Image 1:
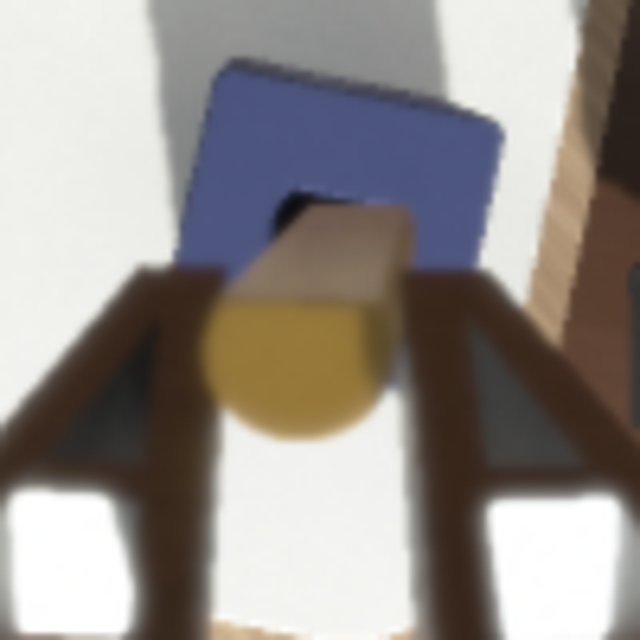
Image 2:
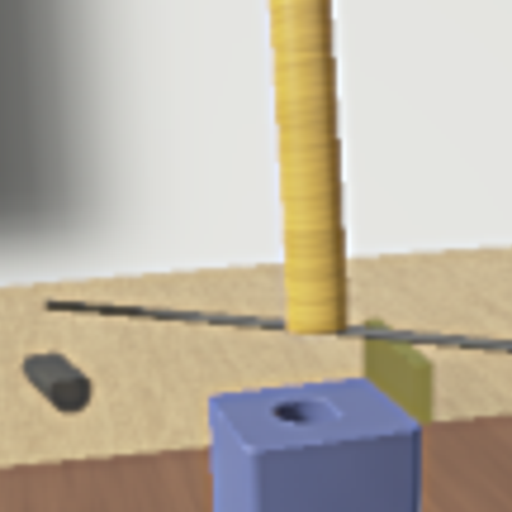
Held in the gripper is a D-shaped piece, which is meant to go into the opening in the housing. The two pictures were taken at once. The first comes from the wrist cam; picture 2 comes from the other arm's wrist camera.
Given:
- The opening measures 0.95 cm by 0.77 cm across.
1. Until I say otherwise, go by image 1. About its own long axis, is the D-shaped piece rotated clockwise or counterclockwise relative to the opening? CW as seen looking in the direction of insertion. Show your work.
Across its tip, its midline runs from [302, 236] to [417, 237]
Matched to the opening, that would run from [304, 225] to [415, 248]
So it's rolled about 11° counterclockwise
Answer: counterclockwise
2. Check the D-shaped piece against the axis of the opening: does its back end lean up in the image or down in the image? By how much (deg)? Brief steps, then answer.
Tip at [360, 236]
50 mm back along its center line: [325, 302]
If it were straight, that would be at [402, 321]
The difference has a component of 19.2 px up in the image
At about 18.4 px/mm, that's 19.2 / 18.4 = 1.0 mm
Its back end leans asin(1.0 / 50) = 1° that way, so its tip points down in the image
Answer: 1 degree up
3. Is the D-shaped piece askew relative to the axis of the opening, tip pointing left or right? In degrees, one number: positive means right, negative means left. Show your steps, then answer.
Tip at [360, 236]
50 mm back along its center line: [325, 302]
If it were straight, that would be at [402, 321]
The difference has a component of 76.9 px left
At about 19.39 px/mm, that's 76.9 / 19.39 = 4.0 mm
Its back end leans asin(4.0 / 50) = 5° that way, so its tip points right
Answer: 5
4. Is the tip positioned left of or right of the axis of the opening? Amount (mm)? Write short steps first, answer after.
Tip at [360, 236], opening at [332, 234]
Gap along the axis ≈ 11.1 mm
Pushed straight in, it lands at [353, 224]
Its miss has a component of 21.4 px right
Scale that way ≈ 13.02 px/mm
Offset = 21.4 / 13.02 = 1.6 mm
Answer: 1.6 mm right
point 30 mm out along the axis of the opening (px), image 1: [347, 275]
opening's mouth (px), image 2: [310, 409]
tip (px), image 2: [320, 329]
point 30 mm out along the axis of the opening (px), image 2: [303, 179]
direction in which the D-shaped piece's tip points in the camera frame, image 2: [0.07, 0.97, 0.21]
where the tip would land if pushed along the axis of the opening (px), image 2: [322, 412]
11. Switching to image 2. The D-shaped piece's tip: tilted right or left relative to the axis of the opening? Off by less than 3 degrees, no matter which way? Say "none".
none
